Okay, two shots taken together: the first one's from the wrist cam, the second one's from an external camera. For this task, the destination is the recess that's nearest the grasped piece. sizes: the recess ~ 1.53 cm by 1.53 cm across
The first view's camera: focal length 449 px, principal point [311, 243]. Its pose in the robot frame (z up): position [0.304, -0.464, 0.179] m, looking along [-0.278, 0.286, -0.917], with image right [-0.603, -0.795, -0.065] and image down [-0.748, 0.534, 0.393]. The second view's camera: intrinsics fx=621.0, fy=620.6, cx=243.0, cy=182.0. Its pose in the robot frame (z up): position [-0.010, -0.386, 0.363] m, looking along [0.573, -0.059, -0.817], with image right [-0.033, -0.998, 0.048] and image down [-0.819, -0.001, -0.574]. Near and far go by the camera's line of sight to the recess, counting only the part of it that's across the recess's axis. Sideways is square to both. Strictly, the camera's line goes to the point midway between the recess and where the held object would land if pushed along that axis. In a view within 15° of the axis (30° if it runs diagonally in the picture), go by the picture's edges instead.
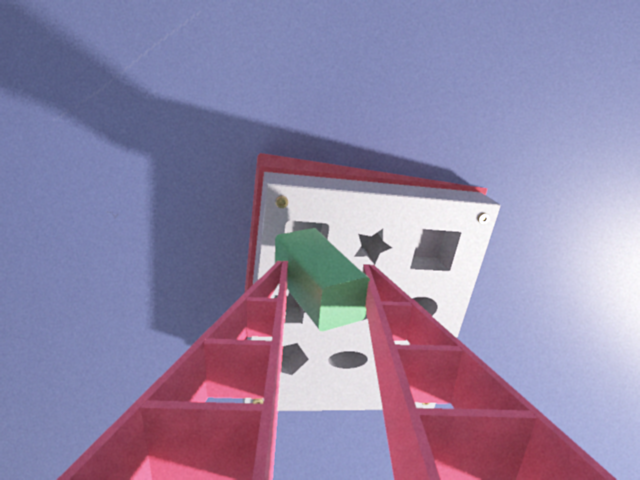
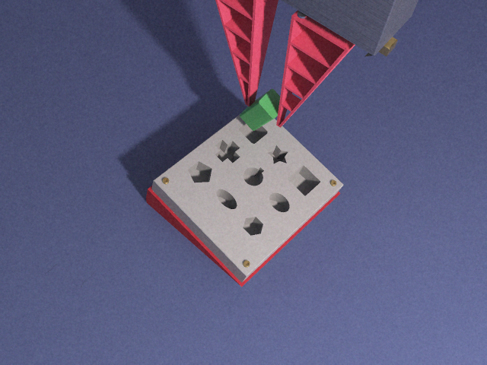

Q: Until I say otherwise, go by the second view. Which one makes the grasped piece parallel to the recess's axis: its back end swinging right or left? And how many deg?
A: 16° left

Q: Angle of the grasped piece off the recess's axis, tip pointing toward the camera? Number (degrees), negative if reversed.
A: -10

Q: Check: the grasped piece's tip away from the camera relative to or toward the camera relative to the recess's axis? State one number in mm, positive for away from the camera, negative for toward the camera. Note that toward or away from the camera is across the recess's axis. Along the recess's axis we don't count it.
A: 3.2

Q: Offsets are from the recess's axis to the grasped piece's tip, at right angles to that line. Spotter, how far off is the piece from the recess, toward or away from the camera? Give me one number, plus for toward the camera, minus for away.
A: -3.2 mm

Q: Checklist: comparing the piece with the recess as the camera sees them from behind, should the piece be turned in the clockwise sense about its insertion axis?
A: Yes
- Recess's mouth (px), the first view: [305, 242]
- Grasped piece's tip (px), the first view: [295, 251]
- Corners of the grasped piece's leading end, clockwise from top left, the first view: [275, 234], [317, 227], [314, 266], [274, 275]
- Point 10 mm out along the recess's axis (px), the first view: [310, 254]
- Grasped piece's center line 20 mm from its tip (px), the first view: [325, 283]
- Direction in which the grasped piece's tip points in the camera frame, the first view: [-0.45, -0.45, 0.77]
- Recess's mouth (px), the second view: [253, 130]
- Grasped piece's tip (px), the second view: [252, 116]
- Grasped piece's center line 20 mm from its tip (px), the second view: [265, 108]
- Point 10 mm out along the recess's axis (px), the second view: [256, 123]
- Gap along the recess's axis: 10.7 mm
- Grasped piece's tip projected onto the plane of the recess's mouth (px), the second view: [249, 124]
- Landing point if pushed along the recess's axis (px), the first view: [291, 237]
